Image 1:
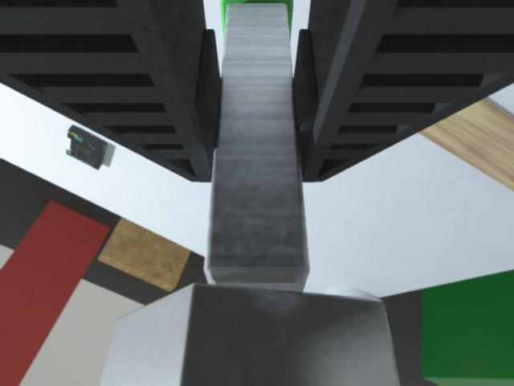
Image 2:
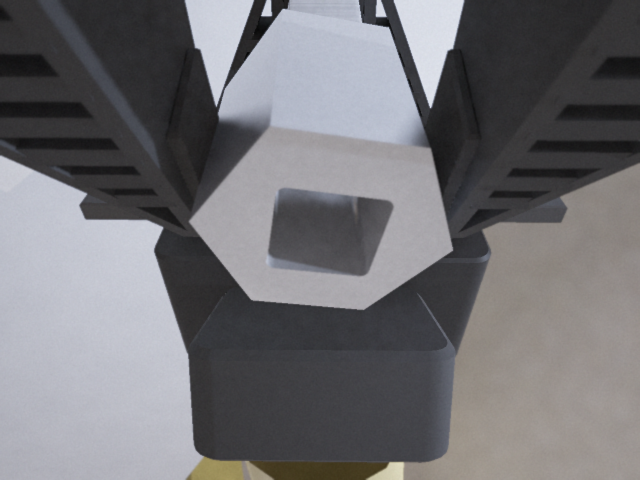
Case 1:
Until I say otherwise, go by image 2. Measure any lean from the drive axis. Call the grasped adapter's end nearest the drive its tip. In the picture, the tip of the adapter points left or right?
left
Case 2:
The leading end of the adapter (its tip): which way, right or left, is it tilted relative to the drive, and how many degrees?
Left, 2°
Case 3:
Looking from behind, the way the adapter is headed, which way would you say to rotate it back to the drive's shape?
Counterclockwise.
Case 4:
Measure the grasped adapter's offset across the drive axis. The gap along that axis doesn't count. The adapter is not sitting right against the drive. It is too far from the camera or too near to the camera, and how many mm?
Too far from the camera, by 4 mm.
